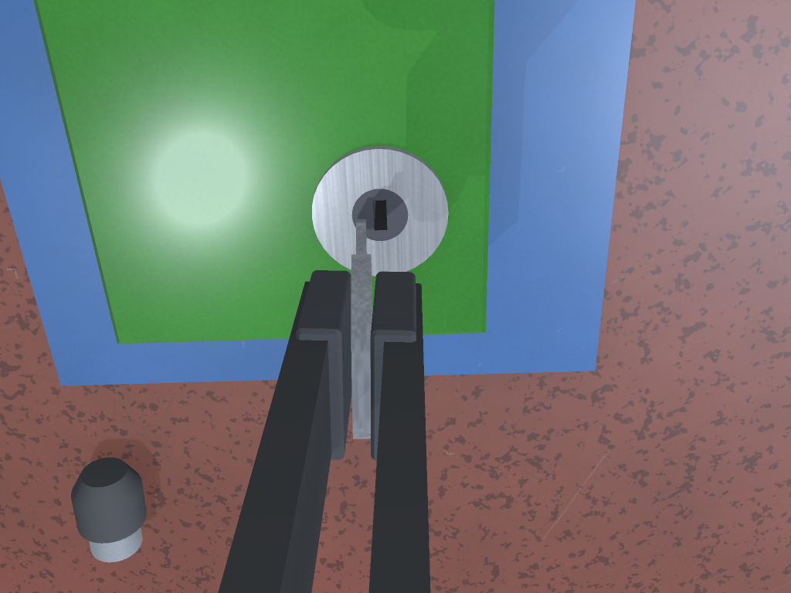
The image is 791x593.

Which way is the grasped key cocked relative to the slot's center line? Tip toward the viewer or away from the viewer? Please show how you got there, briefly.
If it were straight, the grasped key would be seen about 23° from end-on
It's seen about 24° from end-on
Its rear end leans 24 - 23 = 1° away from the viewer, so its tip points toward the viewer
Final answer: Toward
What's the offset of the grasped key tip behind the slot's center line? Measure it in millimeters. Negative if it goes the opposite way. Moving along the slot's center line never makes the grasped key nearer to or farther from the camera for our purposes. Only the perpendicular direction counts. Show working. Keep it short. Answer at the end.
Tip at (361, 223), slot at (380, 215)
Gap along the axis ≈ 1.2 mm
Pushed straight in, it lands at (361, 221)
Its miss has a component of 7.3 px away from the viewer
Scale that way ≈ 4.29 px/mm
Offset = 7.3 / 4.29 = 1.7 mm
Final answer: 1.7
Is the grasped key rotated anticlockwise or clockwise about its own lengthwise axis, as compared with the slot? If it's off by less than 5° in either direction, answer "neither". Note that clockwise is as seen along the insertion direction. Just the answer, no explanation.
neither
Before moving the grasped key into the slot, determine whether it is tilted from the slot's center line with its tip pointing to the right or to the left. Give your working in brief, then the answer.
Tip at (361, 223)
50 mm back along its center line: (362, 354)
If it were straight, that would be at (348, 346)
The difference has a component of 13.8 px to the right
At about 6.34 px/mm, that's 13.8 / 6.34 = 2.2 mm
Its rear end leans asin(2.2 / 50) = 3° that way, so its tip points to the left
Final answer: Left
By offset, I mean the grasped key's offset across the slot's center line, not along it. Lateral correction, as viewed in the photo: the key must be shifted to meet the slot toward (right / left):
Right
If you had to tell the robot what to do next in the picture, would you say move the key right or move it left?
I'd say move it right.
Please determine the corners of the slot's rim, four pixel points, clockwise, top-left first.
(372, 200), (386, 200), (387, 229), (374, 230)
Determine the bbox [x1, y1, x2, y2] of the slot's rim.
[372, 200, 387, 230]
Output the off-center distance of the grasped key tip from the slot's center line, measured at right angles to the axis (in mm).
4.3 mm
